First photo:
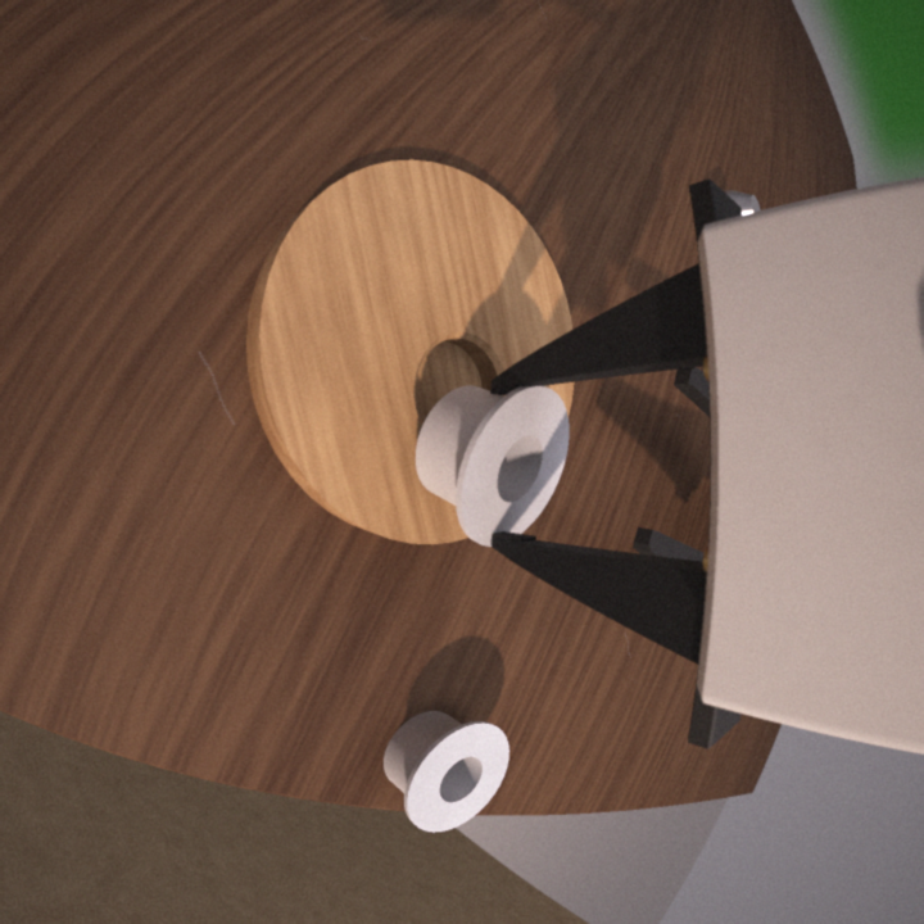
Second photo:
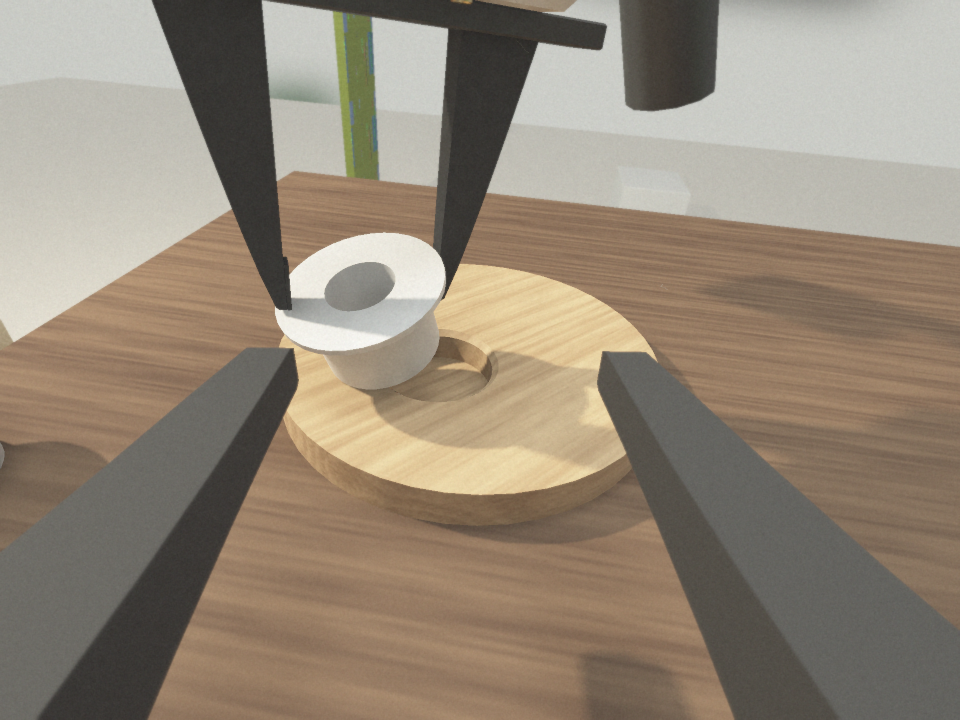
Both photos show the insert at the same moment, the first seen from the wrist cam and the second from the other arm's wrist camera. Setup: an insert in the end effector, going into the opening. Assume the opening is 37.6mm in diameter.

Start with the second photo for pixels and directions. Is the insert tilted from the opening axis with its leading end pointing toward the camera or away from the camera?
away
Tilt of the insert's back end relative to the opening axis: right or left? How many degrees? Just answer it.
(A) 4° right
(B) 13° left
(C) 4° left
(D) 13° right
B
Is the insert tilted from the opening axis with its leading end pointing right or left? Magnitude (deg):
13° right
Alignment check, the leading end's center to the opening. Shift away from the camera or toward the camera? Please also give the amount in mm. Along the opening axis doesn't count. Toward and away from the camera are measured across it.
2.0 mm toward
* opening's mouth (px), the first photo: (464, 392)
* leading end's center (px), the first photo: (458, 441)
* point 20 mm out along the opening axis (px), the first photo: (505, 390)
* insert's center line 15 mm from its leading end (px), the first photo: (493, 456)
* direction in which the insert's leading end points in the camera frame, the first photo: [-0.71, -0.35, 0.61]
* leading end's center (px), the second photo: (383, 343)
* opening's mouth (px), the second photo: (437, 361)
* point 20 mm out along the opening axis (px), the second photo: (438, 310)
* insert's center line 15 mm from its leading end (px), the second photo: (370, 311)
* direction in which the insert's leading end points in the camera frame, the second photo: [0.13, 0.64, 0.76]
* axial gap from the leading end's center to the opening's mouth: 6.2 mm
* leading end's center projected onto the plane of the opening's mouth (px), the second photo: (384, 359)
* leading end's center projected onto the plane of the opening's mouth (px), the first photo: (447, 440)
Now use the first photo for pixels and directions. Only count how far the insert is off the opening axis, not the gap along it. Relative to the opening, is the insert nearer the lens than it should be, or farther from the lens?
Nearer
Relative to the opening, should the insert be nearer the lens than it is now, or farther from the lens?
Farther
